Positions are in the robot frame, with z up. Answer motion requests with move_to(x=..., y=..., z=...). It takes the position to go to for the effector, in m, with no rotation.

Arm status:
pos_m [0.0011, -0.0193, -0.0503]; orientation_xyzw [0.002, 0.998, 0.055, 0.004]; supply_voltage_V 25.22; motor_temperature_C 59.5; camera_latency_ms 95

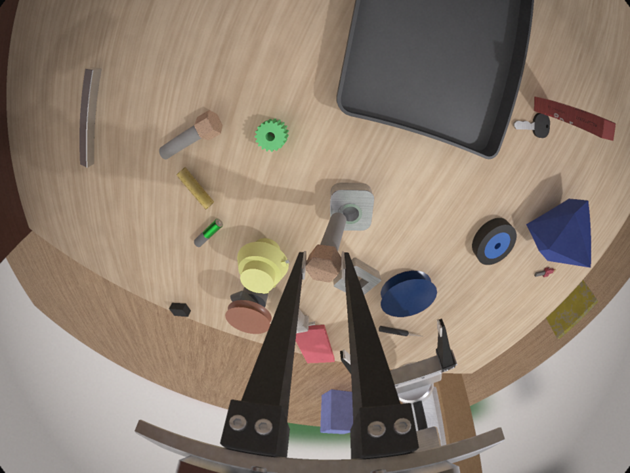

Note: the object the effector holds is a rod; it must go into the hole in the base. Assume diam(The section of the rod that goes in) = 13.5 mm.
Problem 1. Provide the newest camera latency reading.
95 ms
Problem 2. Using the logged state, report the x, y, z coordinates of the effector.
[0.0011, -0.0193, -0.0503]
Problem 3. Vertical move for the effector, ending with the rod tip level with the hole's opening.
move_to(x=0.0011, y=-0.0193, z=-0.0599)
